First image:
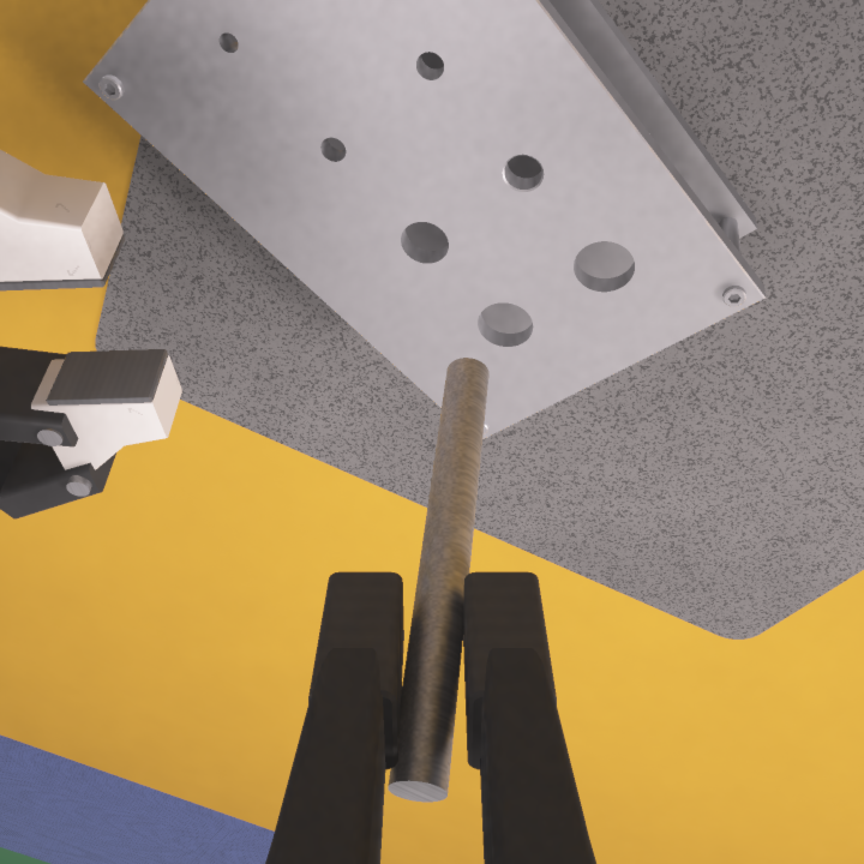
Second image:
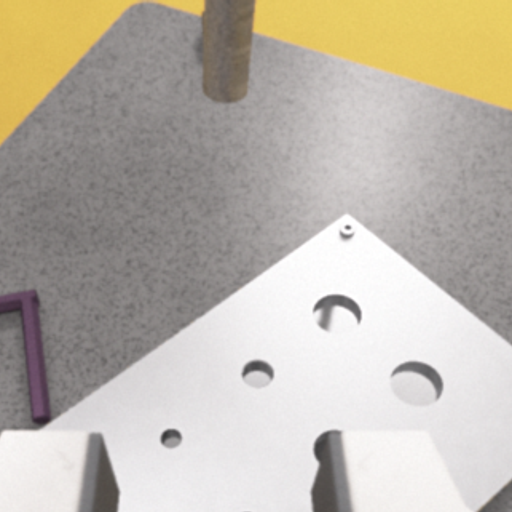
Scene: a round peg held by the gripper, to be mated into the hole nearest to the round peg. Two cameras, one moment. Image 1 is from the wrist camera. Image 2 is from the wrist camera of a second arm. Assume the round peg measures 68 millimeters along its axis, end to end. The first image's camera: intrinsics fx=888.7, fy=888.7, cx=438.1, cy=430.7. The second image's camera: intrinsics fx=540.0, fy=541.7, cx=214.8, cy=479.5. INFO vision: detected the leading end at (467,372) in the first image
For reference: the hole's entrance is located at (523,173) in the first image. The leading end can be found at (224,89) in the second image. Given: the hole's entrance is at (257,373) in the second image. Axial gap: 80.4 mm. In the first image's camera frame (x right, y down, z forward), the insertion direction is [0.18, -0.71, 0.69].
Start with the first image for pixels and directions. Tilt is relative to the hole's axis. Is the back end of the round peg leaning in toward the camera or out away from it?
away
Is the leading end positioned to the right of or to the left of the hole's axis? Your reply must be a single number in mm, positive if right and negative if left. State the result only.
-2.0
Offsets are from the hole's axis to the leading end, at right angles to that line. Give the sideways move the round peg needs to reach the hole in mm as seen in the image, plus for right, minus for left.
+2.0 mm
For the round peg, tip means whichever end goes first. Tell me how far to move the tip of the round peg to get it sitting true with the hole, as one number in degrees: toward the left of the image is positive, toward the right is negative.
-4.5°
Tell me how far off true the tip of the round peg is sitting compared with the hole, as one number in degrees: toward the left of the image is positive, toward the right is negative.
4.5°
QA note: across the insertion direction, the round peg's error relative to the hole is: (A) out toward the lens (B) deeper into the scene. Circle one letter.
A
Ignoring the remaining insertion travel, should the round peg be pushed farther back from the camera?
Yes.
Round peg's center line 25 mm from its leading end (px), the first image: (453,495)
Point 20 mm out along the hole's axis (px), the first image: (512,220)
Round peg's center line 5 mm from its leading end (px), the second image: (227,52)
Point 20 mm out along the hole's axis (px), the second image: (261,330)
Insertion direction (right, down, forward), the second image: [0.03, 0.36, 0.93]
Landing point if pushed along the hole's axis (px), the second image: (227,374)
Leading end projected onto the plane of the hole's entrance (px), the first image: (522,138)
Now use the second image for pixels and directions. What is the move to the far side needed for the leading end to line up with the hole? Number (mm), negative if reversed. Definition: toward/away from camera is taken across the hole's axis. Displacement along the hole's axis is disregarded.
+0.8
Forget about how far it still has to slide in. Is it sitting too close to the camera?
Yes
